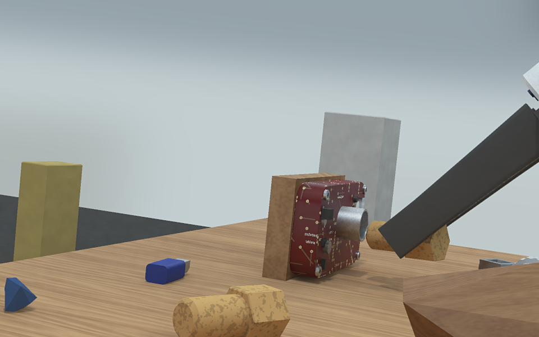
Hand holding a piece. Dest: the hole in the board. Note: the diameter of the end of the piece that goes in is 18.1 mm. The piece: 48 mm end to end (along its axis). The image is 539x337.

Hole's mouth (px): (363, 225)
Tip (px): (372, 234)
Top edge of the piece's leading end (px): (373, 223)
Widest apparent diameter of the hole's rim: 29 px
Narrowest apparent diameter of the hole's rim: 8 px
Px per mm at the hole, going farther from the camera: 0.4
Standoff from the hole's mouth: 6 mm
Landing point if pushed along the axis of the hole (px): (362, 233)
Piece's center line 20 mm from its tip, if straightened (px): (403, 239)
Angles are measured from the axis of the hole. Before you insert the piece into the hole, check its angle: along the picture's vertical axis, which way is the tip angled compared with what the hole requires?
Down
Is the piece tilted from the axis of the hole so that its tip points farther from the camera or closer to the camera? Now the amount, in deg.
16.8° farther
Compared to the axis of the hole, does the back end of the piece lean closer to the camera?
Yes
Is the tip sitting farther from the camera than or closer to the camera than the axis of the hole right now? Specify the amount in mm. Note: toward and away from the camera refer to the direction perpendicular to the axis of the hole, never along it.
Unclear from this view: probably between 7 mm closer and 4 mm farther. A closer look or another angle would help.
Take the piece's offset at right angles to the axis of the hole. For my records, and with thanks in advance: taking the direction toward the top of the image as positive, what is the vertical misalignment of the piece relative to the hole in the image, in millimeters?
-5 mm
